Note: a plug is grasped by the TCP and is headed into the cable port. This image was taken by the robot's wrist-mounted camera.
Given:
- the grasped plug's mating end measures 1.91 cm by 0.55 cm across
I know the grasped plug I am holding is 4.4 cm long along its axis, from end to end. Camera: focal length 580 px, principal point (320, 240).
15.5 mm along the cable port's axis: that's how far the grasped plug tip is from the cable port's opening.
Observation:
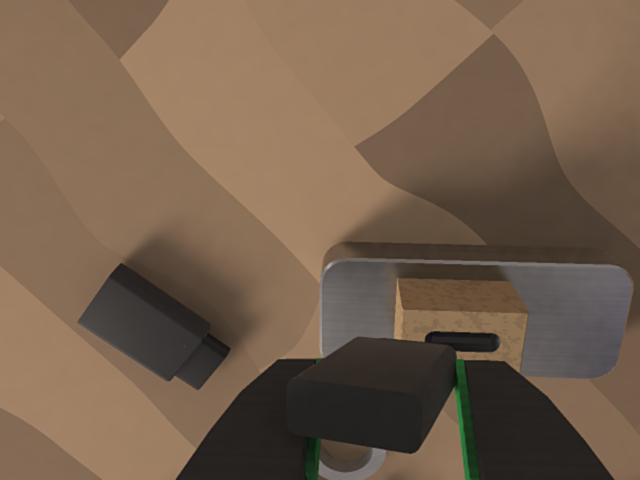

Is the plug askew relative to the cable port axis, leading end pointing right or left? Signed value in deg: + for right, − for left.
13
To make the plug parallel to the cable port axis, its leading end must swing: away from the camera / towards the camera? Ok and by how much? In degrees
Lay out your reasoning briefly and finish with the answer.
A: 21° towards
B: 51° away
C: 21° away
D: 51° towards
Leading end at (412, 352)
30 mm back along its center line: (375, 389)
If it were straight, that would be at (427, 438)
The difference has a component of 49.3 px towards the camera
At about 4.62 px/mm, that's 49.3 / 4.62 = 10.7 mm
Its back end leans asin(10.7 / 30) = 21° that way, so its leading end points away from the camera
So: A
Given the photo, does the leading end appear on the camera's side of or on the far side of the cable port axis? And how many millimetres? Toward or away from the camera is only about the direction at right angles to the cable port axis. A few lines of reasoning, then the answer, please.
Leading end at (412, 352), cable port at (462, 341)
Gap along the axis ≈ 15.5 mm
Pushed straight in, it lands at (406, 320)
Its miss has a component of 33.1 px towards the camera
Scale that way ≈ 3.44 px/mm
Offset = 33.1 / 3.44 = 9.6 mm
So: camera's side, 9.6 mm
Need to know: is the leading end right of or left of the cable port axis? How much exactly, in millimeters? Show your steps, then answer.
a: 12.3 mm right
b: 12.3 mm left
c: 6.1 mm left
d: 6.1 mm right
Leading end at (412, 352), cable port at (462, 341)
Gap along the axis ≈ 15.5 mm
Pushed straight in, it lands at (406, 320)
Its miss has a component of 48.4 px left
Scale that way ≈ 3.94 px/mm
Offset = 48.4 / 3.94 = 12.3 mm
So: b
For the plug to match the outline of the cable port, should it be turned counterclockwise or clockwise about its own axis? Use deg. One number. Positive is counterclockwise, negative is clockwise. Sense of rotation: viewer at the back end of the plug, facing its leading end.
-3
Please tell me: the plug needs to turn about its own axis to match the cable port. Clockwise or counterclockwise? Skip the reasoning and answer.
clockwise
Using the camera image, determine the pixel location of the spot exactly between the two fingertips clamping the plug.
(388, 366)
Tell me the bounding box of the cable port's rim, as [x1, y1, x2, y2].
[424, 331, 500, 352]
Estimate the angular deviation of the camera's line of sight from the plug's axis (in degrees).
18°
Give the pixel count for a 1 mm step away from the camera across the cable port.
3.4
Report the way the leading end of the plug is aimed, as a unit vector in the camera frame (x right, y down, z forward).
[0.37, -0.05, 0.93]
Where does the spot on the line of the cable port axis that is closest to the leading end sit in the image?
(473, 375)
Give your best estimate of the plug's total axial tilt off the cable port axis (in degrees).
25°
